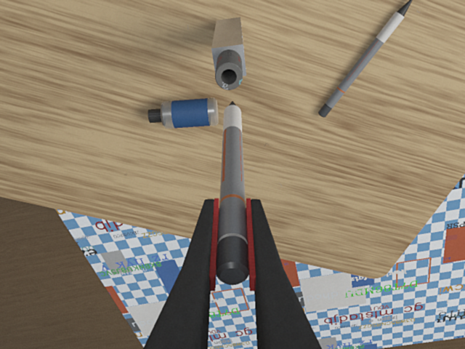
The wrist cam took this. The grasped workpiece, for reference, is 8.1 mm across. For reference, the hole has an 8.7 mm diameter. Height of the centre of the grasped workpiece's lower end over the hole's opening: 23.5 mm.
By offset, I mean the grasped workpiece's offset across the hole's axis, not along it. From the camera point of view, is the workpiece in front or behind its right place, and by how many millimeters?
Behind, 5 mm
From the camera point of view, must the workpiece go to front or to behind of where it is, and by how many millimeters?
To front, 5 mm
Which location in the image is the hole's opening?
[228, 76]
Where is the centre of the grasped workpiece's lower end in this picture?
[232, 101]
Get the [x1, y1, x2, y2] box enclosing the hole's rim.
[221, 69, 236, 84]
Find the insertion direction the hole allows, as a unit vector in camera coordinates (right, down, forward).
[0.00, -0.55, 0.84]
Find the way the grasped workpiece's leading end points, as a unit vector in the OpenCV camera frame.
[0.00, -0.55, 0.84]
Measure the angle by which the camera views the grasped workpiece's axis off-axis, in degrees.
22
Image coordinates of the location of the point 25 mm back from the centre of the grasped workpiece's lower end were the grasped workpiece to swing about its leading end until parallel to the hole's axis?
[232, 123]
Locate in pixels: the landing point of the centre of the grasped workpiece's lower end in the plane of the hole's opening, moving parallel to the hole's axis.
[232, 85]
